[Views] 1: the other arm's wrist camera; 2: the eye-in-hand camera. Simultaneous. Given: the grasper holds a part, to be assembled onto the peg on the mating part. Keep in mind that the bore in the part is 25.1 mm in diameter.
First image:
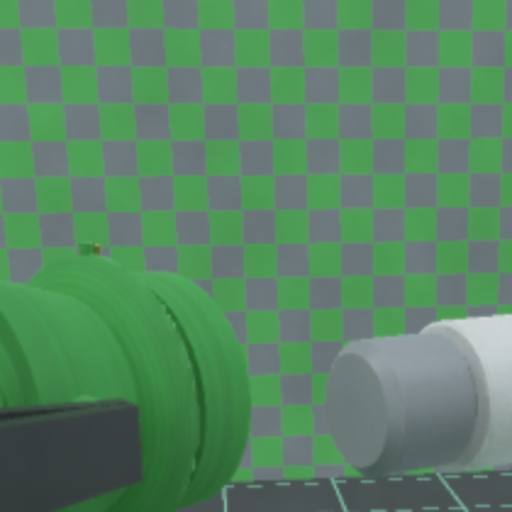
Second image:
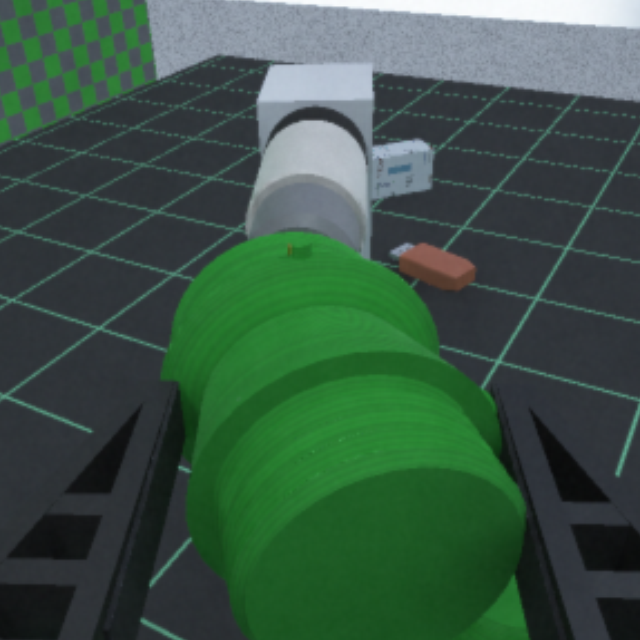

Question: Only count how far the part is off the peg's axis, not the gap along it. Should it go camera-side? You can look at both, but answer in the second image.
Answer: No.

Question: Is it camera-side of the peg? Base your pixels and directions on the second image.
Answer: Yes.

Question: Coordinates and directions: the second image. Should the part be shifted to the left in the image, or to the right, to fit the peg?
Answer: It should be shifted to the right.

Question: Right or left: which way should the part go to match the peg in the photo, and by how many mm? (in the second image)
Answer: Right, 1.3 mm

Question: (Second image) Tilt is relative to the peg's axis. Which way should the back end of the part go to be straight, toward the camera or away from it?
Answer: Away from the camera, by 5°.

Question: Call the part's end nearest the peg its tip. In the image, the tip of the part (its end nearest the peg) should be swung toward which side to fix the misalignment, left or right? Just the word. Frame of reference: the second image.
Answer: right
